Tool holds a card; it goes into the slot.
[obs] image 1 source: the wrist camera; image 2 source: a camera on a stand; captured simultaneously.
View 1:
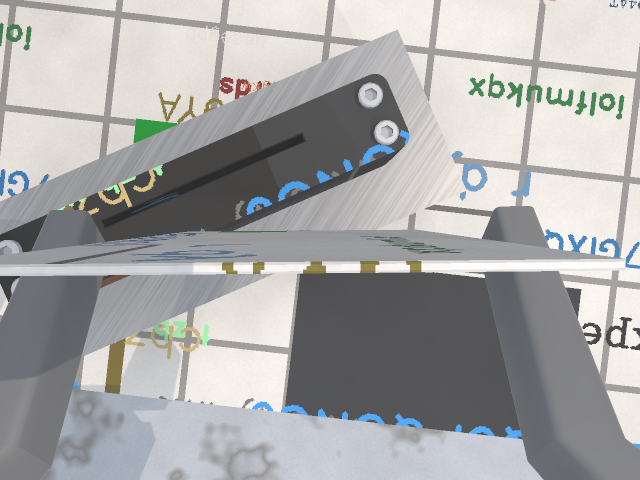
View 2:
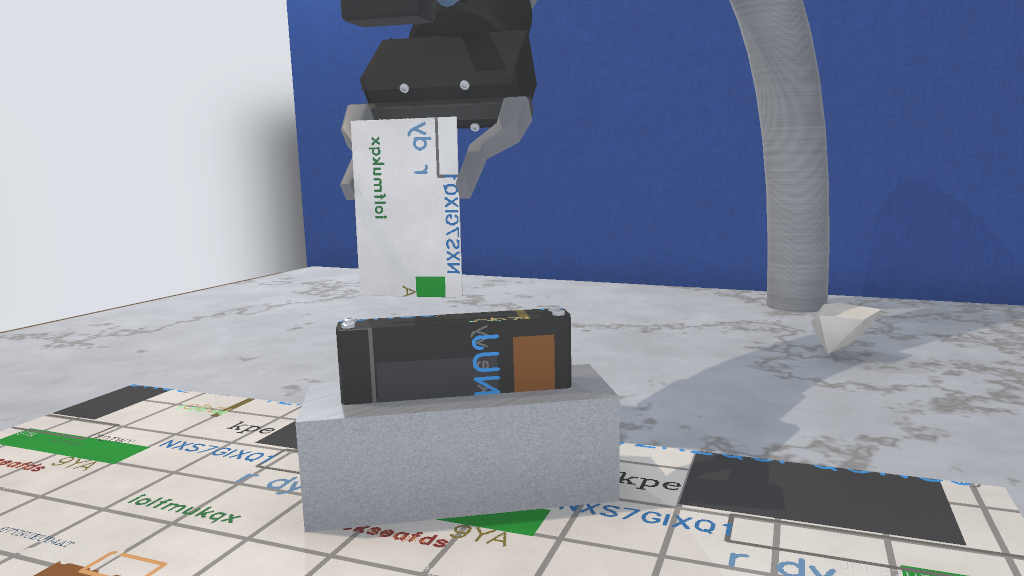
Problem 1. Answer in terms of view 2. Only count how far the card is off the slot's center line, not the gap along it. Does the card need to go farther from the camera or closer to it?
Closer to the camera, by 21.4 mm.
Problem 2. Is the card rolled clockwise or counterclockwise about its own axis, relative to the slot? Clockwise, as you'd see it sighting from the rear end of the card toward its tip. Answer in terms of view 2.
Clockwise
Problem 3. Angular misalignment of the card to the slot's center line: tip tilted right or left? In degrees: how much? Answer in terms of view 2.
Left, 1°
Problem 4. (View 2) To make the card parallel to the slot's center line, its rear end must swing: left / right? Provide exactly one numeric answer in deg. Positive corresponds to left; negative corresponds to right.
1
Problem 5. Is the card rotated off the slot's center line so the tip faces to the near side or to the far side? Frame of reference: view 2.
Near side
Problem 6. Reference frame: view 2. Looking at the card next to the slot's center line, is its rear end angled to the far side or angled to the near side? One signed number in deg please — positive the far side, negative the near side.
2
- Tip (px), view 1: x=302, y=232
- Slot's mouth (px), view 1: x=203, y=180
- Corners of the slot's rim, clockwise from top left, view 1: x=103, y=219, x=299, y=134, x=302, y=141, x=106, y=226
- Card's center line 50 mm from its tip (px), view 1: x=294, y=243
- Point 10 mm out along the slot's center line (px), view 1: x=193, y=176
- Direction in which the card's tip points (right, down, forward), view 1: [-0.01, -0.04, 1.00]
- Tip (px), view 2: x=410, y=296
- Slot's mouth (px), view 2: x=450, y=319
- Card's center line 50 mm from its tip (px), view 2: x=406, y=194
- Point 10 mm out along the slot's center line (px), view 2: x=449, y=298
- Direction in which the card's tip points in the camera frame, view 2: [0.02, 0.99, 0.15]
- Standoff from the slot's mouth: 7.9 mm
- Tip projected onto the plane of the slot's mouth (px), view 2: x=411, y=312
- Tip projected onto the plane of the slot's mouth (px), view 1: x=303, y=232
